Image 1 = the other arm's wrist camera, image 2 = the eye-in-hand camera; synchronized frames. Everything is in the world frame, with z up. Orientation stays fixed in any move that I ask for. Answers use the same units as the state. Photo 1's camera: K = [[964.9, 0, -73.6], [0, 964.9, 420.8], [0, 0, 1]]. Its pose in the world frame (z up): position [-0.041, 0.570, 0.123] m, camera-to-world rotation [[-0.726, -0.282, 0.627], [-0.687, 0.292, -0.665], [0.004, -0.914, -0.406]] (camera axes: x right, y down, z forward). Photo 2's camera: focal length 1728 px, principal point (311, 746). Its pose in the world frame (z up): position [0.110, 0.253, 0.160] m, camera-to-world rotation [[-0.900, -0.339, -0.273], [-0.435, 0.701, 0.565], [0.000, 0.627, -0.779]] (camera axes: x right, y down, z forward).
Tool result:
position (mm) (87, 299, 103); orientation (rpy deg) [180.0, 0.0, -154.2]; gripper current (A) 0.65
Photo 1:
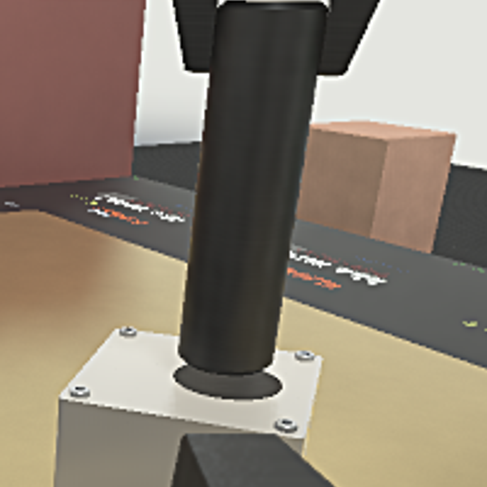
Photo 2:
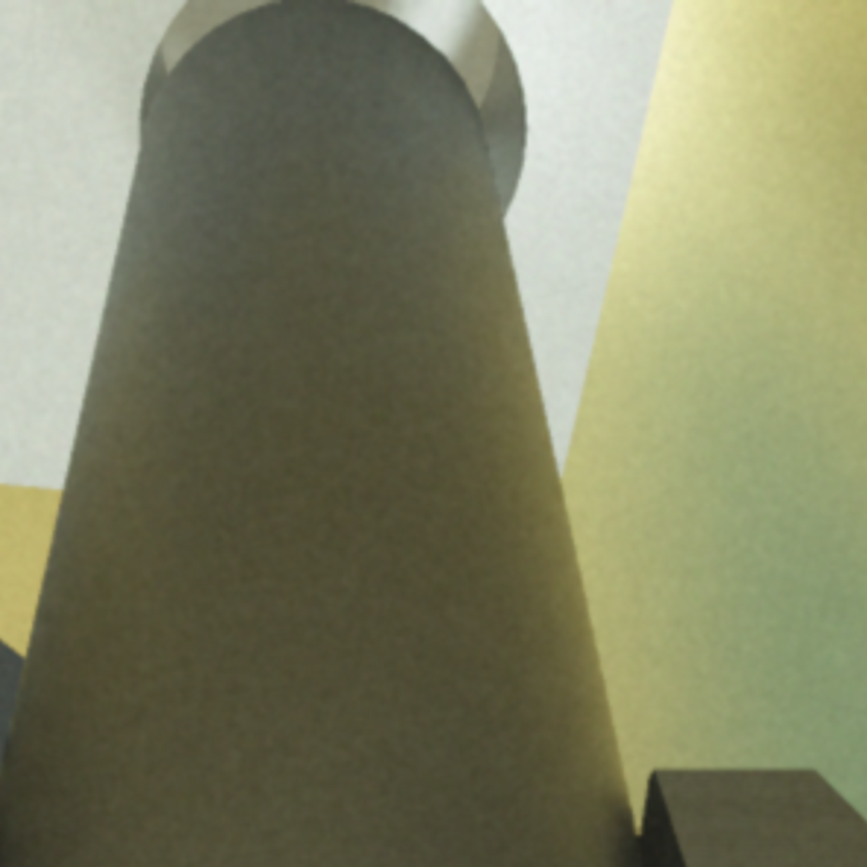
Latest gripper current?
0.65 A
